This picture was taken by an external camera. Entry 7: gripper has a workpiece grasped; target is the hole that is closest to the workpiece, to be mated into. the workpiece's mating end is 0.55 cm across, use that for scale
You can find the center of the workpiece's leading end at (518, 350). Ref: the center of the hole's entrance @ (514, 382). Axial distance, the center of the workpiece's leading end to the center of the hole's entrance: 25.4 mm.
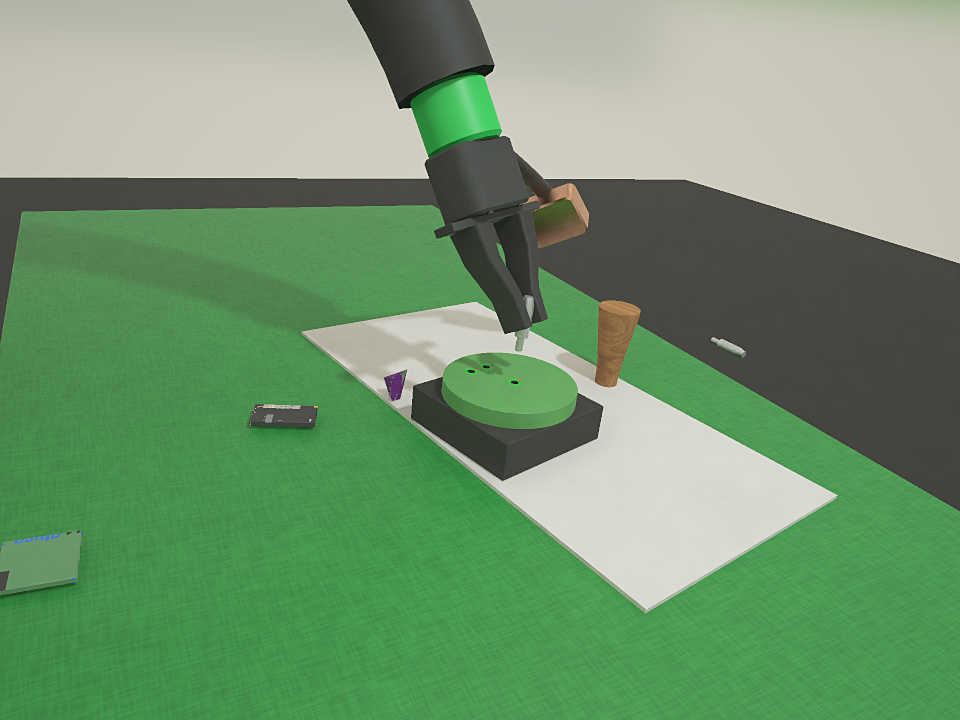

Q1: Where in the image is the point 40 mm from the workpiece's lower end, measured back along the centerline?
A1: (528, 297)
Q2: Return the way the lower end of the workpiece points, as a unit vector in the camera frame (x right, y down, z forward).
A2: [-0.17, 0.93, 0.33]
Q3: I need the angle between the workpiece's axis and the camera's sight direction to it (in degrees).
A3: 72°
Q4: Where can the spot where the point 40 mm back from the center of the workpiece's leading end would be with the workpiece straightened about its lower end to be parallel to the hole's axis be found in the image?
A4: (525, 298)
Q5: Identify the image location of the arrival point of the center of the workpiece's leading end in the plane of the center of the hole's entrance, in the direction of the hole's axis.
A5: (514, 382)
